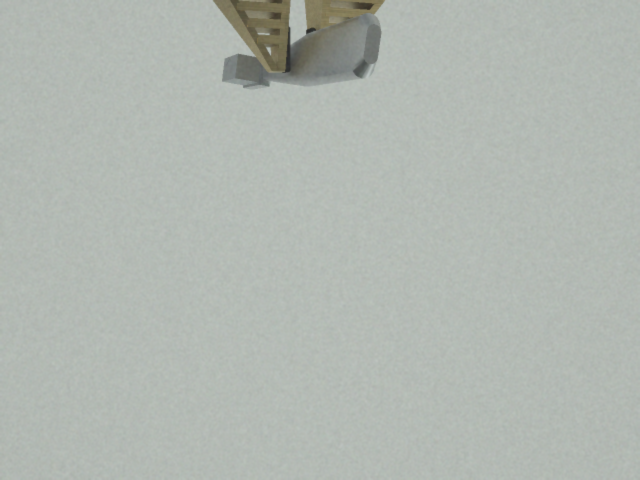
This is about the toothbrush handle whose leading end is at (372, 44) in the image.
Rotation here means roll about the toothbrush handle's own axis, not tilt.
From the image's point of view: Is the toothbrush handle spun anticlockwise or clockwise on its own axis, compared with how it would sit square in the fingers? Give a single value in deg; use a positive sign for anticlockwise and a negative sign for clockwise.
-7.9
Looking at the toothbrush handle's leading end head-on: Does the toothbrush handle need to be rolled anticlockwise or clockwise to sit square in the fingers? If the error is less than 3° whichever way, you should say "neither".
Anticlockwise
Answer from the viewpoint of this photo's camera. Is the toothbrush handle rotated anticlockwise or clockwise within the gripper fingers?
Clockwise
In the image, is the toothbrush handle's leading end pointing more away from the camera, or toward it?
Toward
